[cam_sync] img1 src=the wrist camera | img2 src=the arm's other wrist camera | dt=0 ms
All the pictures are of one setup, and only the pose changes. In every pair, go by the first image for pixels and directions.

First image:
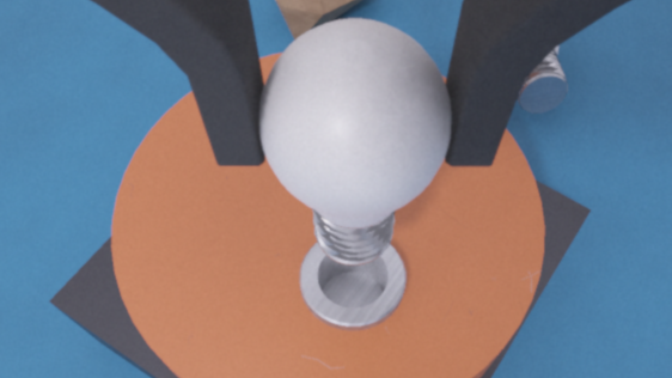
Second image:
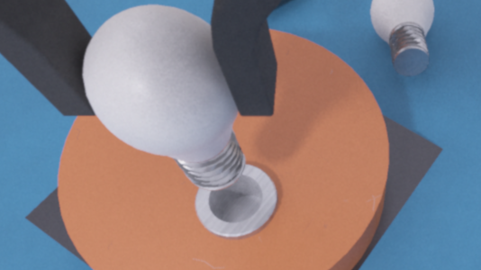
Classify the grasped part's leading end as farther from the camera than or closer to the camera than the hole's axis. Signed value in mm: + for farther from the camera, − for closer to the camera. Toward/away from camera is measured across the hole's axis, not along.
0.0
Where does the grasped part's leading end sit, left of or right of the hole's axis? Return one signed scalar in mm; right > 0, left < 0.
0.0
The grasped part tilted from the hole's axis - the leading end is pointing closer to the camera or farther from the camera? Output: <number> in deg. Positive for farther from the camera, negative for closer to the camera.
0
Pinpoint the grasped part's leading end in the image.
(353, 231)
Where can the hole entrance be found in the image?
(352, 275)
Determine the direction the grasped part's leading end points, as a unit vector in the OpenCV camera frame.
[-0.03, 0.39, 0.92]

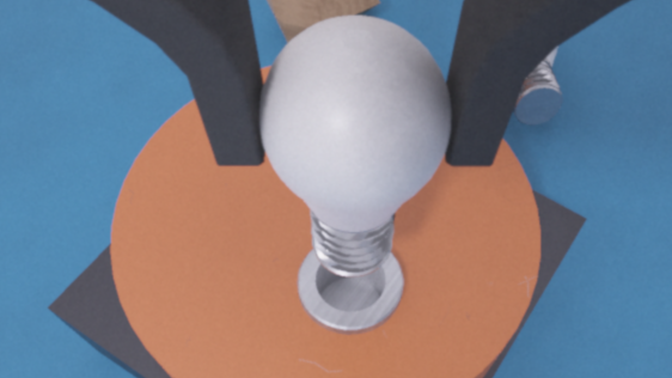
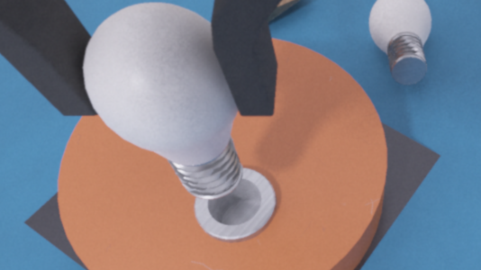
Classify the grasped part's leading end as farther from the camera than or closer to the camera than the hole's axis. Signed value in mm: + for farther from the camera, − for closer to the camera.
-2.9
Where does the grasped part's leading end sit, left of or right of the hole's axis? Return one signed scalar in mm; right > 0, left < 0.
0.2
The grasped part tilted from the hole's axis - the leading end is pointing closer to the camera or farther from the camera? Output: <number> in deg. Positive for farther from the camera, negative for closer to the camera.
-4
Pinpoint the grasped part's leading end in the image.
(352, 245)
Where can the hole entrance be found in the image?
(350, 279)
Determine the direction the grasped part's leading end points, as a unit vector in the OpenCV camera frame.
[-0.04, 0.49, 0.87]

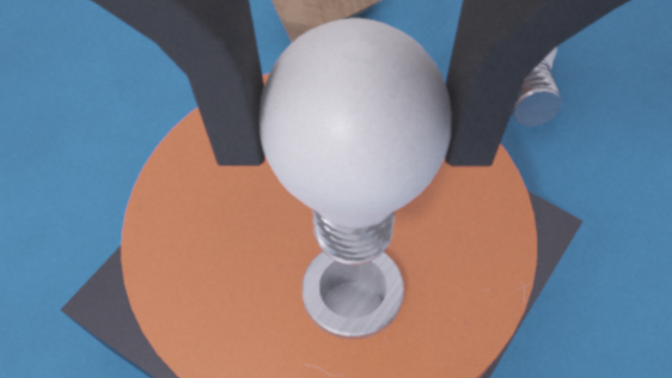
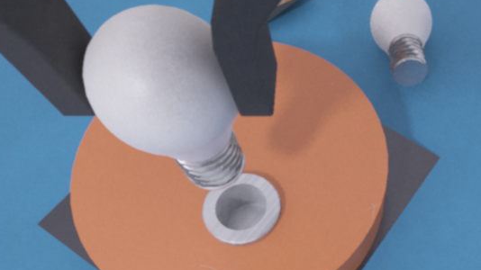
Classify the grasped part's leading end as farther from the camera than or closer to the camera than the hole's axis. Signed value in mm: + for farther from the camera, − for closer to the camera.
0.0
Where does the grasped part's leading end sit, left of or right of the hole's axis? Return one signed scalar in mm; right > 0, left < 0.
-0.1
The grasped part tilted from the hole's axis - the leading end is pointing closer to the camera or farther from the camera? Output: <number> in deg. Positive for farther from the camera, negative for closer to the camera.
0
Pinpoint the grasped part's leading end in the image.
(353, 231)
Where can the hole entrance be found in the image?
(352, 286)
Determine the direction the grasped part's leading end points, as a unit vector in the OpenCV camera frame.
[-0.03, 0.39, 0.92]
